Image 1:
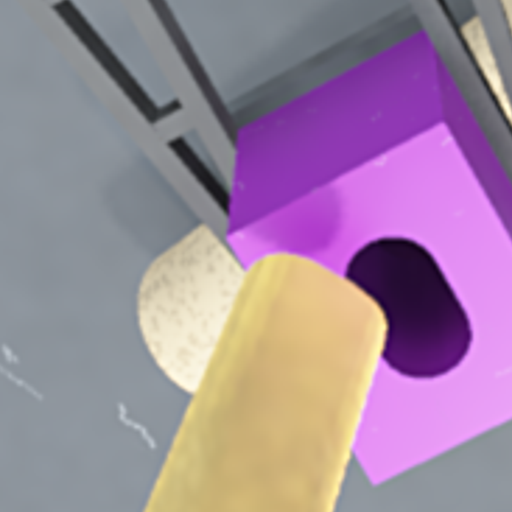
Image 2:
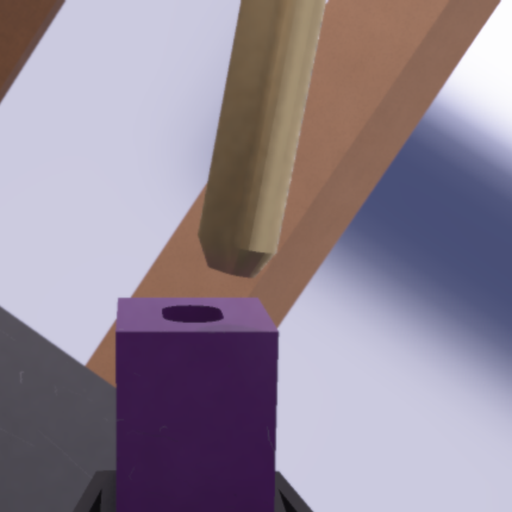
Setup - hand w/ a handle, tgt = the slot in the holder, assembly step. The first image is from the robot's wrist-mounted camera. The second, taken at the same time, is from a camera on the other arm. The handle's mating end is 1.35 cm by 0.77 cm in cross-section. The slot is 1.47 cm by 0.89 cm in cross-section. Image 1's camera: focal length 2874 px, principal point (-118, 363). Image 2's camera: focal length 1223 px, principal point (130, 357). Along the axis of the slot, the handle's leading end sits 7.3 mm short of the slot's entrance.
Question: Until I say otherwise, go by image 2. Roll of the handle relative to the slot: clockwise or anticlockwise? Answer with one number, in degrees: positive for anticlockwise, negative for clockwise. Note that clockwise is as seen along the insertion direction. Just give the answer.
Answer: +31
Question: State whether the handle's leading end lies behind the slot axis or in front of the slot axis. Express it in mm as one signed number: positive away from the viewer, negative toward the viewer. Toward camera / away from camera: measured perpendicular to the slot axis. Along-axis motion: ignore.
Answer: -7.1
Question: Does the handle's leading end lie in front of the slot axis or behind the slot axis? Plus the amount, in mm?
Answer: In front, 7.1 mm
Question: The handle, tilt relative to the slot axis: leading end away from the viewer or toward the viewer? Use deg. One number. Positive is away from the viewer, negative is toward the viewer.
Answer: -1
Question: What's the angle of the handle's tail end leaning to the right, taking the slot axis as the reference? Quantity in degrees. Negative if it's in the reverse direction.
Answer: +10
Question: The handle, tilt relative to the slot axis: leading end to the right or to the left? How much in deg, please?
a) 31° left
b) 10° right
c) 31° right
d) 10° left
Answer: d
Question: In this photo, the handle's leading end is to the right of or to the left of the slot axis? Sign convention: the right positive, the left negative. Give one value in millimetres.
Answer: +5.5
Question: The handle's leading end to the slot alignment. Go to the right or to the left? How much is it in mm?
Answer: Left, 5.5 mm
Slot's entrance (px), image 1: (408, 308)
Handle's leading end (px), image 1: (319, 291)
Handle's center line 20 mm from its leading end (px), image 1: (283, 390)
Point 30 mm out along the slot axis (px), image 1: (416, 429)
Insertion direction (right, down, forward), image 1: [0.15, -0.35, 0.93]
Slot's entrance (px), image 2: (192, 313)
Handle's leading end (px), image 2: (231, 271)
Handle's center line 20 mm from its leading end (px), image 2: (258, 128)
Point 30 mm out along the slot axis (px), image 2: (194, 105)
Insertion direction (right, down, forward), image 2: [0.00, 0.98, 0.21]
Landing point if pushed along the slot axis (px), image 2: (230, 322)
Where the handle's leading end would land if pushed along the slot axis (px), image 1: (320, 265)
